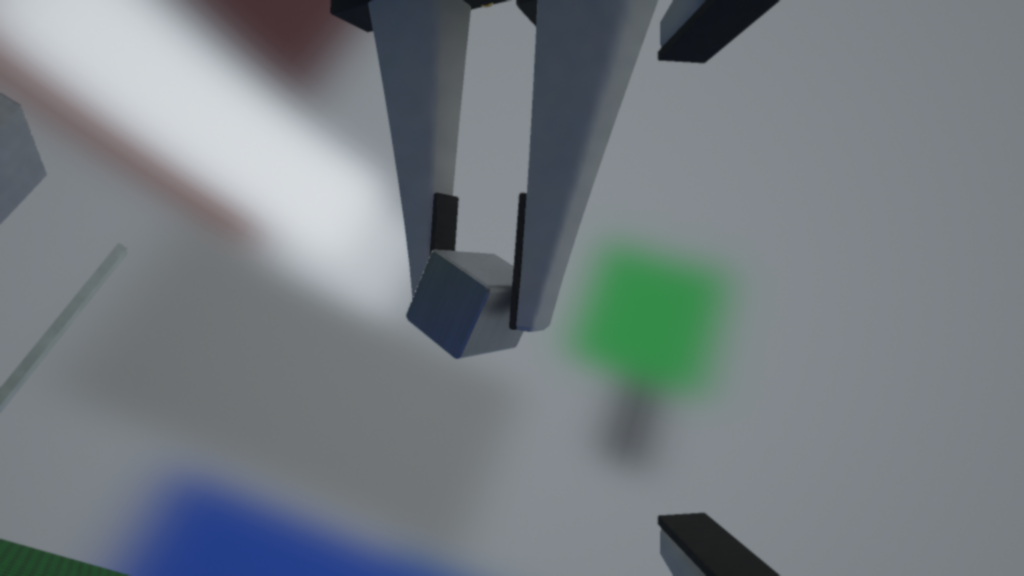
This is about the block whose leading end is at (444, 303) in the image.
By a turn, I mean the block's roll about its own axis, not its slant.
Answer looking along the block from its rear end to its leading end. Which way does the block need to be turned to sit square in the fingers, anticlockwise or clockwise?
clockwise
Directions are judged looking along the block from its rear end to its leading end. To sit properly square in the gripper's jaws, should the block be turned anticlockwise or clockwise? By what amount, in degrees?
clockwise, 23.9 degrees
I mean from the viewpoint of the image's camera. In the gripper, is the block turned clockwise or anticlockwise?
clockwise
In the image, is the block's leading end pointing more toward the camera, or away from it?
toward
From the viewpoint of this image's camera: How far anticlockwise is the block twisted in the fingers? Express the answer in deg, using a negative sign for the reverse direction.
-23.9
